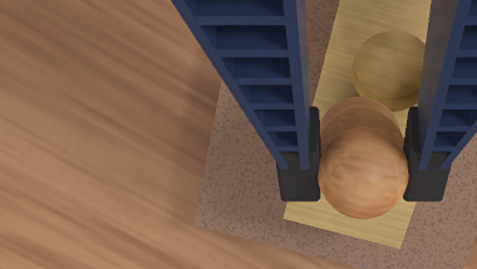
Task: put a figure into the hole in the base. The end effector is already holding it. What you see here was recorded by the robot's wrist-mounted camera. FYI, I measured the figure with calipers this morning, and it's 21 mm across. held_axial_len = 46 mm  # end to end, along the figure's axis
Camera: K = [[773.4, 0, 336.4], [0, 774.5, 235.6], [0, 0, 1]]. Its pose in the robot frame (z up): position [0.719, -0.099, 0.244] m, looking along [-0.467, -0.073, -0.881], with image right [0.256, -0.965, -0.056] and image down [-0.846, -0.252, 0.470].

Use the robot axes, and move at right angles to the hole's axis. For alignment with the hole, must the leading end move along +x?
yes
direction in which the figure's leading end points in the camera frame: [0.00, -0.32, 0.95]

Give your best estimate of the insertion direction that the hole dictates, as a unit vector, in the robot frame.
[0.00, 0.00, -1.00]

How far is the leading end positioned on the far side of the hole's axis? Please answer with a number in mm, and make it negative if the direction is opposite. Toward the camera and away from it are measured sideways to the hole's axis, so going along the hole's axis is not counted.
+14

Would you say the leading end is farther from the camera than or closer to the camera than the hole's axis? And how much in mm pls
farther, 14 mm
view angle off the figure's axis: 12 degrees

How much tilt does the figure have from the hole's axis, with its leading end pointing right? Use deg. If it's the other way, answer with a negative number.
-3
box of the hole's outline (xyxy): [352, 30, 434, 111]
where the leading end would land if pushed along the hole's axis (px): [359, 122]
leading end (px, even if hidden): [358, 138]

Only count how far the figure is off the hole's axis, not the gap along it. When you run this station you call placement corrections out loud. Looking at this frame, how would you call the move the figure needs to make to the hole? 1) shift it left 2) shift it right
2

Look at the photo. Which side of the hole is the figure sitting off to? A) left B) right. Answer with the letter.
A
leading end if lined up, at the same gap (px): [393, 85]
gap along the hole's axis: 12 mm
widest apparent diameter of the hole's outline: 83 px
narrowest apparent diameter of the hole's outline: 80 px

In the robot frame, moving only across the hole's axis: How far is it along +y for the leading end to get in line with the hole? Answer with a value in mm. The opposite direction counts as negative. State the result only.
-5

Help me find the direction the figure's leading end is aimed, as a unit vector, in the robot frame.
[-0.17, 0.01, -0.98]
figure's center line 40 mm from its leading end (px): [363, 178]

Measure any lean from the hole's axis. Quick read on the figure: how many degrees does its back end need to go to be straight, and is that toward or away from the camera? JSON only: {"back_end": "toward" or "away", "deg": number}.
{"back_end": "away", "deg": 10}

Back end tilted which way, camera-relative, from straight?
Toward the camera.
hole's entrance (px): [393, 71]
